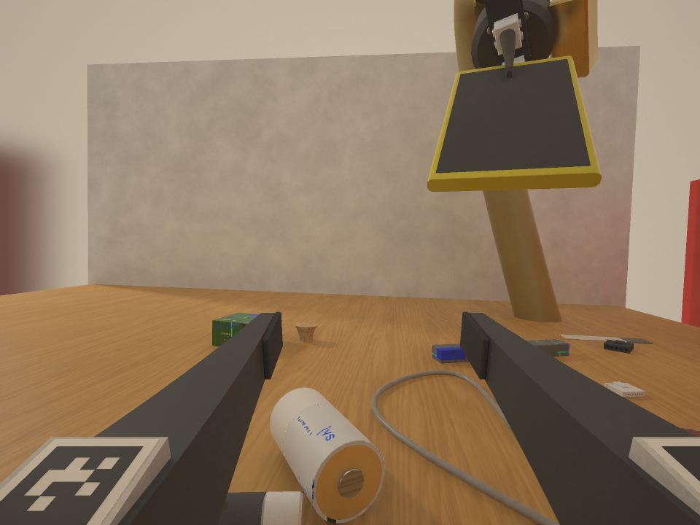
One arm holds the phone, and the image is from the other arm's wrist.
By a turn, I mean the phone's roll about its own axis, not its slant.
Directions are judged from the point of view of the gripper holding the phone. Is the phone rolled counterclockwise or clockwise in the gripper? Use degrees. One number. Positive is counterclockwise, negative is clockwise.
+12
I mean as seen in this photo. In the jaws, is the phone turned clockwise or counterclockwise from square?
clockwise
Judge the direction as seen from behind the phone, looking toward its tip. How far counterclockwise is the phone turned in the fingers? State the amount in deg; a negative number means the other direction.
+12
